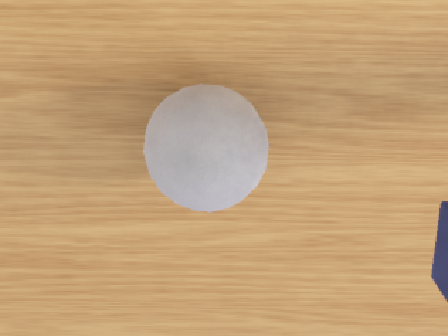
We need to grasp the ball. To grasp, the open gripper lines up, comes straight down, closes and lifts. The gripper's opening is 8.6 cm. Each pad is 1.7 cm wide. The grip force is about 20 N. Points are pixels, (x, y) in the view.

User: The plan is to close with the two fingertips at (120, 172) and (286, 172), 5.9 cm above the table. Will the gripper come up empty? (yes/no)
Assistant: yes
